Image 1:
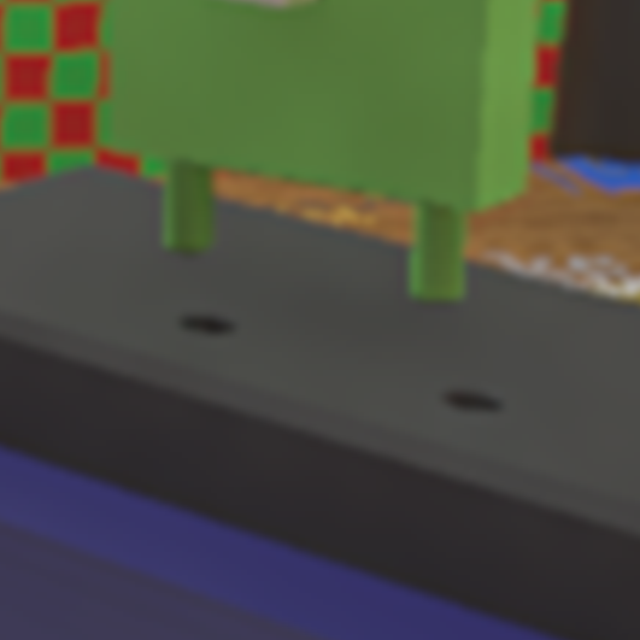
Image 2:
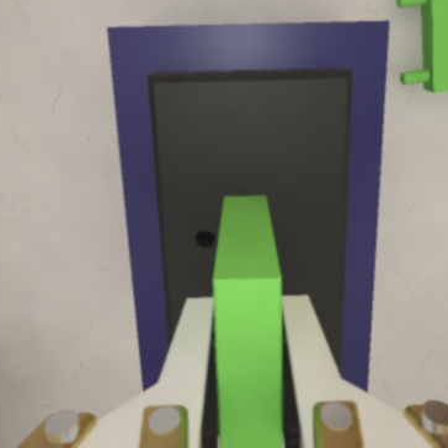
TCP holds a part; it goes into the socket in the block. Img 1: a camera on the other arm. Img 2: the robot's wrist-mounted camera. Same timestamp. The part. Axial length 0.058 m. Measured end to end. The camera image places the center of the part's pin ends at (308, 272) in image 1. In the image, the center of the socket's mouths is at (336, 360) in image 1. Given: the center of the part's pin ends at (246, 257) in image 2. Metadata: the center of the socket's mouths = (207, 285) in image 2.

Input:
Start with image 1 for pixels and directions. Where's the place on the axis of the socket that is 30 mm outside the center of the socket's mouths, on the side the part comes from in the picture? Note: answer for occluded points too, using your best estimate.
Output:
(362, 75)
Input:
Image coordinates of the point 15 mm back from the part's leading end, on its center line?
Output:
(312, 139)
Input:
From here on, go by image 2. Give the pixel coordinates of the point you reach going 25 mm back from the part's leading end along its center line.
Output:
(247, 301)
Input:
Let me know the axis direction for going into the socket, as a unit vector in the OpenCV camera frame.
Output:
[-0.01, -0.25, 0.97]
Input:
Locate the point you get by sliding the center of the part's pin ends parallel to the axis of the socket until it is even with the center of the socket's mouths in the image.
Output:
(246, 251)
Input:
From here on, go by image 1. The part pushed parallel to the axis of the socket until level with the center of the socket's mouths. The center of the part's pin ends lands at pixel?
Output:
(305, 305)
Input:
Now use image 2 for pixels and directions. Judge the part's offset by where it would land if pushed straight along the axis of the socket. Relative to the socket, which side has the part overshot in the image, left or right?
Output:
Right
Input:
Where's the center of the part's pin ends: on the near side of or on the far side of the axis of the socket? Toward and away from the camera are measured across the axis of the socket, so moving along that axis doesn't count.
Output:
near side
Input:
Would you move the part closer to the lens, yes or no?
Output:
No
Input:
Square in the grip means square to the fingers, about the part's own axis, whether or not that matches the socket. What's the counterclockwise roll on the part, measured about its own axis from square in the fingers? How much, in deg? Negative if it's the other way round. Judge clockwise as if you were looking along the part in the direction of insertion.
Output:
0
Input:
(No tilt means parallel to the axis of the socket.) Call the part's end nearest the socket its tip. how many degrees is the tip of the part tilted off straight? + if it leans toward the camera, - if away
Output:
-4°
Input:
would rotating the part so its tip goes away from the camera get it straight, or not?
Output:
no
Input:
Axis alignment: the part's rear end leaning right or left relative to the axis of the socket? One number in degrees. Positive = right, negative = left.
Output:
0
